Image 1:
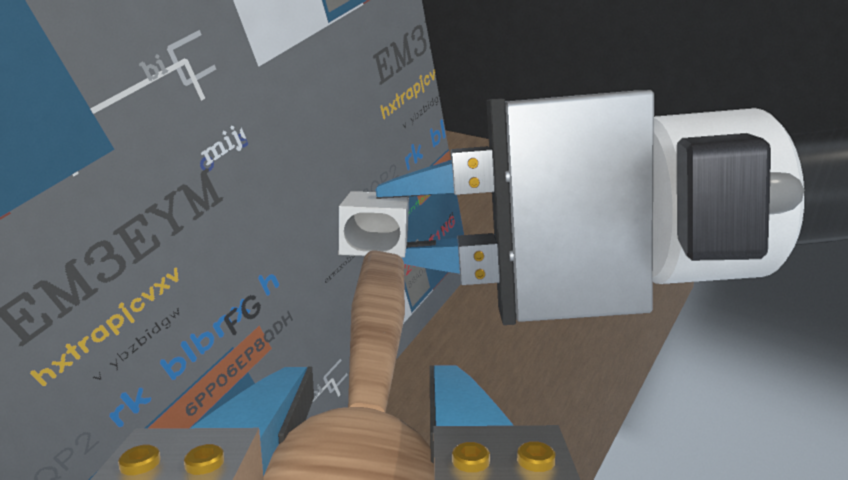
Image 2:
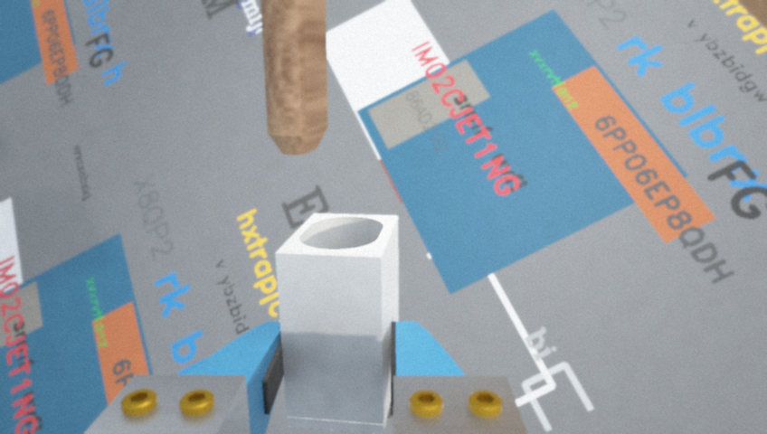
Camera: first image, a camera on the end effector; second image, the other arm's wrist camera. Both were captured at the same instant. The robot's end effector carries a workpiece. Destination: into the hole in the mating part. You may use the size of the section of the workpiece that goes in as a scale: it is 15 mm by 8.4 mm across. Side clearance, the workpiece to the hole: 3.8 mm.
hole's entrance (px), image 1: (372, 232)
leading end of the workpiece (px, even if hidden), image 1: (383, 260)
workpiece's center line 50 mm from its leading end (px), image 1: (379, 301)
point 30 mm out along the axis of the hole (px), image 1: (364, 251)
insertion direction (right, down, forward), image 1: [0.00, -0.24, 0.97]
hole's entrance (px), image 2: (342, 231)
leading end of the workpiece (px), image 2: (299, 150)
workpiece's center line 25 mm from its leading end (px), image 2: (294, 9)
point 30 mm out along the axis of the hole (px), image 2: (337, 83)
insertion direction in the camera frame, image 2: [0.01, 0.96, 0.27]
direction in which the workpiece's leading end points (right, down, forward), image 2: [-0.02, 0.95, 0.32]
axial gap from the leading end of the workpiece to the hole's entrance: 17.8 mm
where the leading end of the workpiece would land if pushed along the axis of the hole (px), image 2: (304, 239)
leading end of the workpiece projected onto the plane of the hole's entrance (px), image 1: (387, 248)
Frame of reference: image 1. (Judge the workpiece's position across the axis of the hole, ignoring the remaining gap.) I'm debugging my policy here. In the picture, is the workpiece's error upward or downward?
Downward
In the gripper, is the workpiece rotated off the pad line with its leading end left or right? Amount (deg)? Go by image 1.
left, 2.5°
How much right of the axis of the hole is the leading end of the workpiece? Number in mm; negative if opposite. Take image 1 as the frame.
5.9
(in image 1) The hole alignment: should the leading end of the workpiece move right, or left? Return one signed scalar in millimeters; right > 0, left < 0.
-5.9
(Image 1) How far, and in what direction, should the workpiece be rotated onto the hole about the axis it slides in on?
8.4 degrees counterclockwise
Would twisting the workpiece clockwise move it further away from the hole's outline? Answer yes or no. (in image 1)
Yes
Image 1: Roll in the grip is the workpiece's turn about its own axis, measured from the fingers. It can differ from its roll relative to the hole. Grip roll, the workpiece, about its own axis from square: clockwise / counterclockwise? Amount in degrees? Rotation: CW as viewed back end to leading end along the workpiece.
clockwise, 11.3°
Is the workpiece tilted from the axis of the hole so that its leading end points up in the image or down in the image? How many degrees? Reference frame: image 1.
down, 1.8°
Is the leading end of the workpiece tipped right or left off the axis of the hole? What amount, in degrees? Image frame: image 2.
left, 1.2°
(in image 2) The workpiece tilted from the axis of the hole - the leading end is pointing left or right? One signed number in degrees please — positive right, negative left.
-1.2
